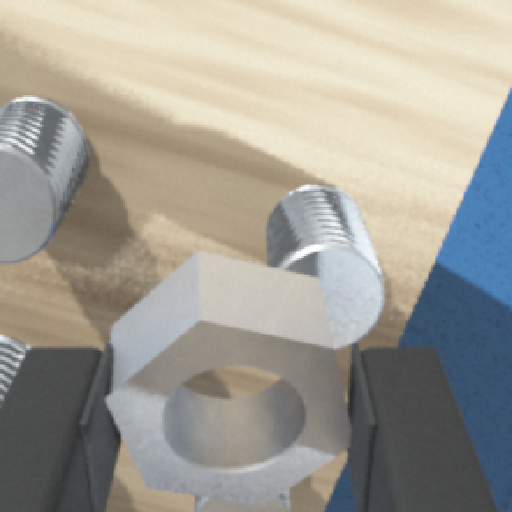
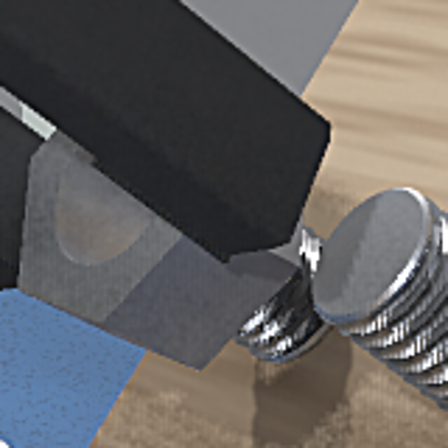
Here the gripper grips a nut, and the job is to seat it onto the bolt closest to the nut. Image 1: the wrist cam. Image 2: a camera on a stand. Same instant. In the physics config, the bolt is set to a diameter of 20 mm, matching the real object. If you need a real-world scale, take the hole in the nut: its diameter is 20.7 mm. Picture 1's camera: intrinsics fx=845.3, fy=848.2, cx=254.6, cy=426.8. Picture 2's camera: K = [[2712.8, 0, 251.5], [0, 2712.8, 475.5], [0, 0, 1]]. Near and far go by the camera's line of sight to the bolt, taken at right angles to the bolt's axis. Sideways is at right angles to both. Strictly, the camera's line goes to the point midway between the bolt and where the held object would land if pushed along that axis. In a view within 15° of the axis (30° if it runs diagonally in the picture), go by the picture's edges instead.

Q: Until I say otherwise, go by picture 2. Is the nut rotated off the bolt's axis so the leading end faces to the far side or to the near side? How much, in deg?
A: 8° to the far side
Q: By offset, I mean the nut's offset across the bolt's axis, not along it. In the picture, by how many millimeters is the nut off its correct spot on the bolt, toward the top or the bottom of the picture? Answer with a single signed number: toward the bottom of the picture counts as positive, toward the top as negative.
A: +10 mm
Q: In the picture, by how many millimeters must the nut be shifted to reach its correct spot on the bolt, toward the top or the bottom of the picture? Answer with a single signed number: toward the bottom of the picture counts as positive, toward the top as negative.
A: -10 mm
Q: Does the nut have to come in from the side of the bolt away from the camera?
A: Yes
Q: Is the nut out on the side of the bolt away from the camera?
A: Yes
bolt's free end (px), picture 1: (326, 300)
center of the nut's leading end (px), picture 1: (229, 348)
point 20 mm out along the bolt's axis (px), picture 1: (336, 358)
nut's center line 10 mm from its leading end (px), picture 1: (232, 390)
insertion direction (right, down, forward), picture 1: [0.00, -0.55, 0.84]
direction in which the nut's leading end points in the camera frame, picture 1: [-0.06, -0.68, 0.73]
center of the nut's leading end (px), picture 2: (211, 237)
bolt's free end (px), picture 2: (366, 251)
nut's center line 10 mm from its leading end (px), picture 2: (154, 207)
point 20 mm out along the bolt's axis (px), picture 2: (255, 164)
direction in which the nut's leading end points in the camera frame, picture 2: [0.69, 0.31, 0.65]
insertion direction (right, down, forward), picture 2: [0.68, 0.47, 0.56]
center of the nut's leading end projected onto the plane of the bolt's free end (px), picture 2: (273, 284)
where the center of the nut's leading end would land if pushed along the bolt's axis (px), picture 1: (231, 316)
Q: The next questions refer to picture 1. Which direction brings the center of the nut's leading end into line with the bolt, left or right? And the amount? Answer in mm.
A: 16 mm right
